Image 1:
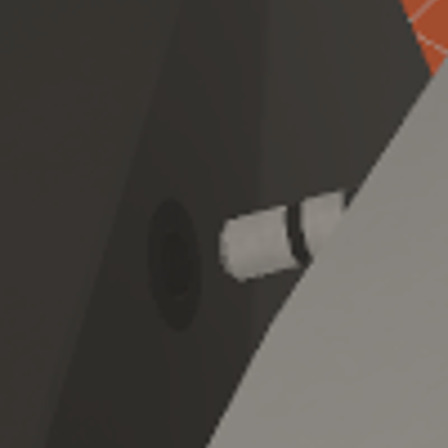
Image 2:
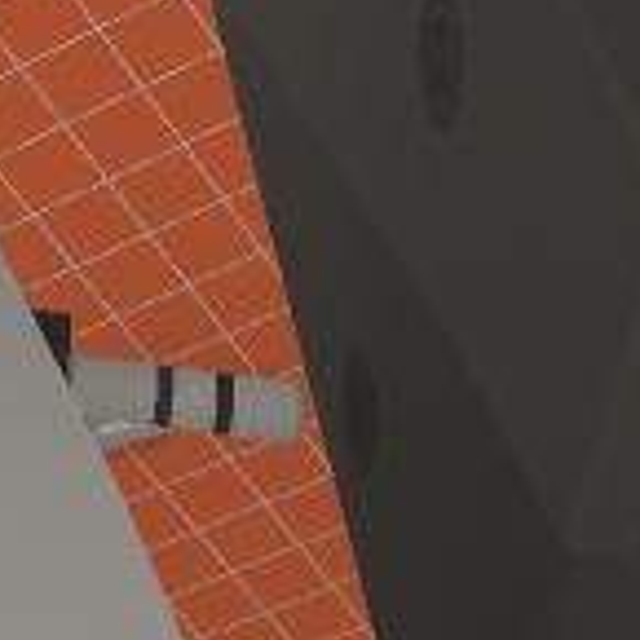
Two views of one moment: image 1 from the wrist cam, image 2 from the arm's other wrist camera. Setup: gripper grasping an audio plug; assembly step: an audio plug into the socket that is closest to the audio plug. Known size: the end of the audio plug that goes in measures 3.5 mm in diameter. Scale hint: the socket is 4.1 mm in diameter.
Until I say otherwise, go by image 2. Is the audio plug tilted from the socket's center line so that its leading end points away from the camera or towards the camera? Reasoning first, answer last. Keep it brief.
If it were straight, the audio plug would be seen about 77° from end-on
It's seen about 81° from end-on
Its tail end leans 81 - 77 = 4° away from the camera, so its leading end points towards the camera
=> Towards
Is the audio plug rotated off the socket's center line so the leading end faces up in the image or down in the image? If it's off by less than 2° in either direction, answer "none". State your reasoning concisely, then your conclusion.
Leading end at (301,413)
10 mm back along its center line: (131,392)
If it were straight, that would be at (132,409)
The difference has a component of 17.9 px up in the image
At about 17.73 px/mm, that's 17.9 / 17.73 = 1.0 mm
Its tail end leans asin(1.0 / 10) = 6° that way, so its leading end points down in the image
=> Down
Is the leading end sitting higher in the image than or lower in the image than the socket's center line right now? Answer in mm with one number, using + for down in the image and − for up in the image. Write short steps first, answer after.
Leading end at (301,413), socket at (358,412)
Gap along the axis ≈ 3.3 mm
Pushed straight in, it lands at (358,414)
Its miss has a component of 1.7 px down in the image
Scale that way ≈ 17.83 px/mm
Offset = 1.7 / 17.83 = 0.1 mm
=> 0.1
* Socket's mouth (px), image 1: (174,264)
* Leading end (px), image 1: (226,252)
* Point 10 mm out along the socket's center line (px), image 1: (334,235)
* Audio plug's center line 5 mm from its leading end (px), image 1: (307,230)
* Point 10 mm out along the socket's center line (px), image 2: (188,409)
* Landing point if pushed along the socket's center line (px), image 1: (173,262)
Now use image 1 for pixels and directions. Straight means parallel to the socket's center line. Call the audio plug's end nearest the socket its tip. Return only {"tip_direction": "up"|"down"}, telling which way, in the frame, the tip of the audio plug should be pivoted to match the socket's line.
{"tip_direction": "up"}
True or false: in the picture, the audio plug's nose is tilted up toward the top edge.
False
